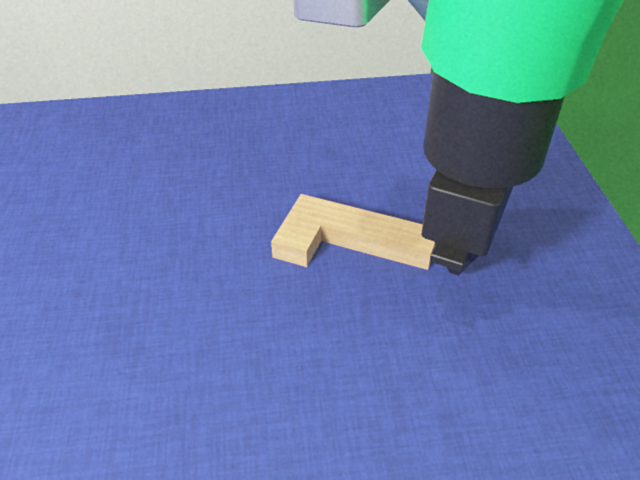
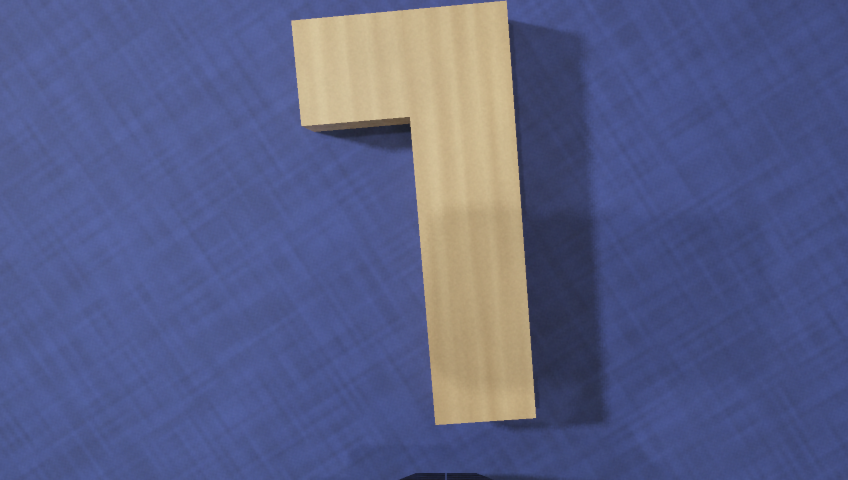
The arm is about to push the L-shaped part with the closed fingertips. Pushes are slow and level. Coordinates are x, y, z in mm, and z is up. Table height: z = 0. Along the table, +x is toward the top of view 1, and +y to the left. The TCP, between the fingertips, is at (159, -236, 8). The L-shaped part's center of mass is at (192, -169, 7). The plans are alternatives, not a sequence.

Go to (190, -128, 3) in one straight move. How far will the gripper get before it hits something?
About 13 mm

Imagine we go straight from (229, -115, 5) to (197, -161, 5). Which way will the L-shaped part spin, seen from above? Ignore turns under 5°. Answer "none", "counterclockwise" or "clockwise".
none

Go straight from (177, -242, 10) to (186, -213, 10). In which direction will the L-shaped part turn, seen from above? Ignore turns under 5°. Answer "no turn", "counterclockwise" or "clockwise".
no turn

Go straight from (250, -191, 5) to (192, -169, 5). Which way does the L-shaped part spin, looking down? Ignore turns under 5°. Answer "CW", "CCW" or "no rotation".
no rotation

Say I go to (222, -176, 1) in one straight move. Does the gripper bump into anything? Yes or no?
Yes

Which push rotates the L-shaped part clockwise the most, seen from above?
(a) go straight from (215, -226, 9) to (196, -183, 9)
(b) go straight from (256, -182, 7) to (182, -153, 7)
(a)
